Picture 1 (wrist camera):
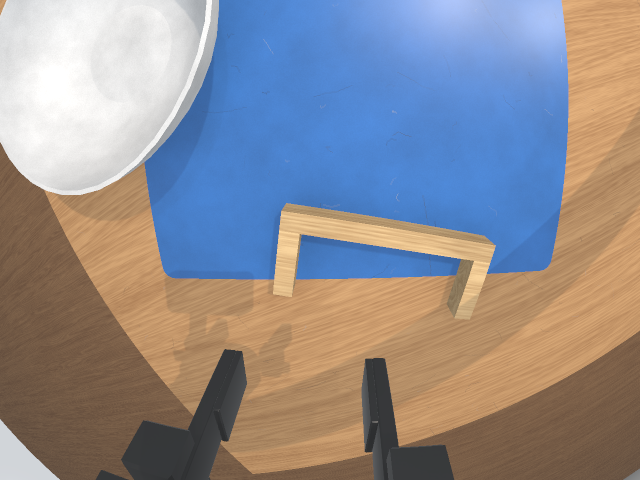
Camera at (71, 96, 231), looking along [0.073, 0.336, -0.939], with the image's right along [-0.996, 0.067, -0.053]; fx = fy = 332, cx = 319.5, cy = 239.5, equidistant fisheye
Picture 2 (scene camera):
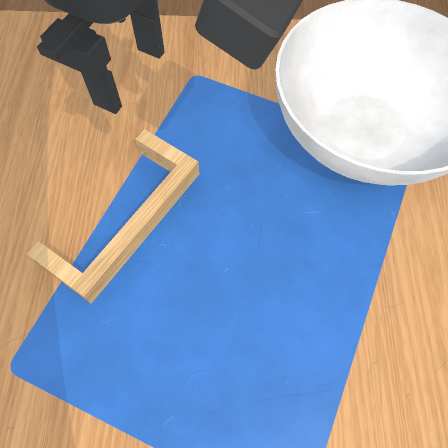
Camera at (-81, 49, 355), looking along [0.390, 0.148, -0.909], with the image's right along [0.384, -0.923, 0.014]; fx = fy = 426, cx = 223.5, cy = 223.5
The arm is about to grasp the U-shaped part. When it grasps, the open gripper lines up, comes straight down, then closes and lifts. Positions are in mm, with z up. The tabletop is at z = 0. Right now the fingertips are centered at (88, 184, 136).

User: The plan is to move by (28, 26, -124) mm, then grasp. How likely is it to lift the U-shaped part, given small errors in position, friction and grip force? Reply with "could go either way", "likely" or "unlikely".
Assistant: likely

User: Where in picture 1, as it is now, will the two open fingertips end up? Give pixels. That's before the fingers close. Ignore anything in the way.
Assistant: (255, 283) and (315, 286)

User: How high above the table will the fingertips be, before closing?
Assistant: 12 mm
